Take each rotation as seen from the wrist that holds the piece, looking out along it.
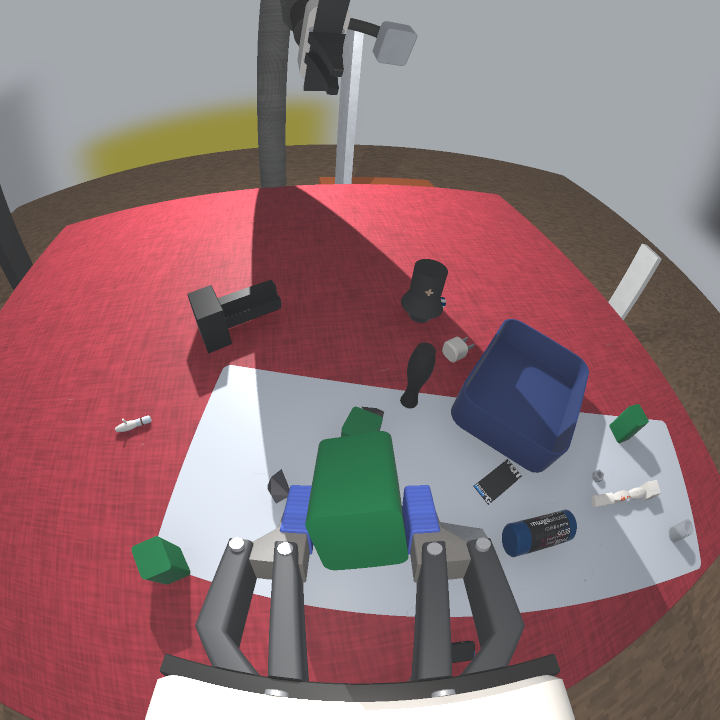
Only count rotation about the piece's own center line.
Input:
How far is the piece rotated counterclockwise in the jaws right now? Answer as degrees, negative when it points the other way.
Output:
10

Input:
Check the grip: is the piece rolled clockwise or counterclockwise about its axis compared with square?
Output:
counterclockwise
